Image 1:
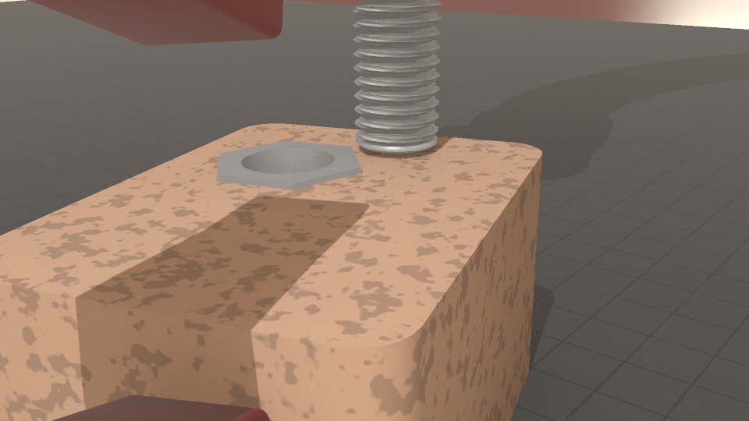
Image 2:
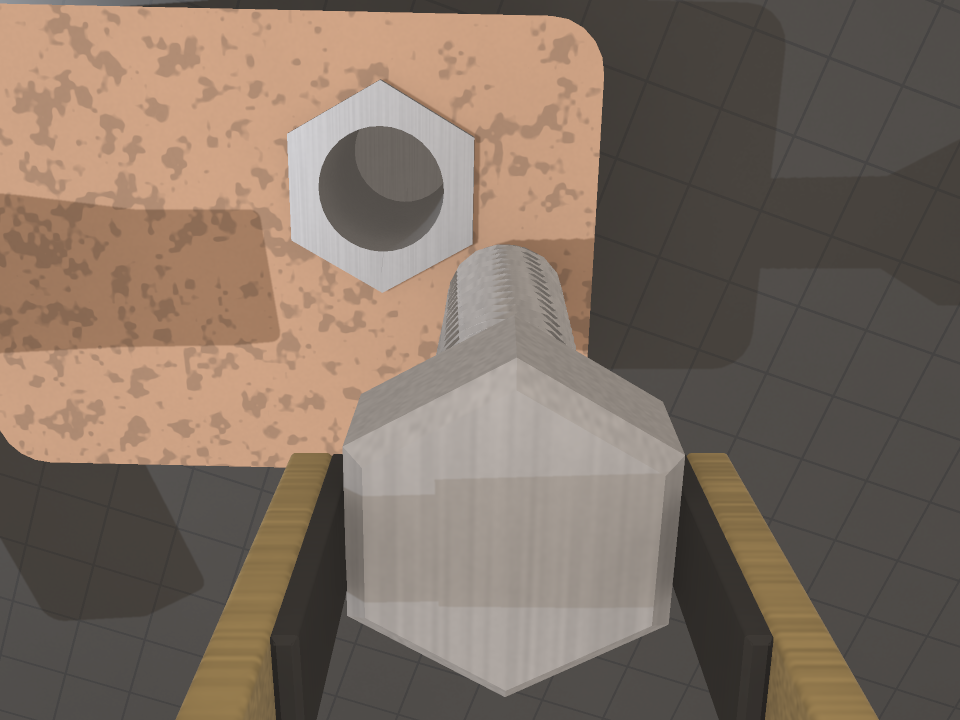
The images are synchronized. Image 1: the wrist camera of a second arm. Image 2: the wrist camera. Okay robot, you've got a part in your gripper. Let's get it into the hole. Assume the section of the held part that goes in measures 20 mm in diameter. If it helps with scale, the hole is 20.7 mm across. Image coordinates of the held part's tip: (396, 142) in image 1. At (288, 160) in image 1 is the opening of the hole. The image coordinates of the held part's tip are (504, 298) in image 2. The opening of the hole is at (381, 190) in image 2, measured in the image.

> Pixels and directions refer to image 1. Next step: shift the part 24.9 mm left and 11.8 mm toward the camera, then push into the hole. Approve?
Yes. It's already straight, so go ahead.
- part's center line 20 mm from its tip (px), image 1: (396, 57)
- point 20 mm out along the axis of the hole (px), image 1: (283, 69)
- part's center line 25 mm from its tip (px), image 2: (505, 345)
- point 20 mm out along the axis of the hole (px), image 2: (367, 212)
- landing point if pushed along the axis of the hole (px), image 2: (504, 298)
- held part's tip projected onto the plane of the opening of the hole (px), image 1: (396, 143)
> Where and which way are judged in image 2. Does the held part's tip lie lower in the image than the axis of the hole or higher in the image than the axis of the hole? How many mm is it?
18.4 mm lower
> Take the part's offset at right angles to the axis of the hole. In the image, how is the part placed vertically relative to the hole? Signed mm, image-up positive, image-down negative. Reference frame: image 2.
-18.4 mm
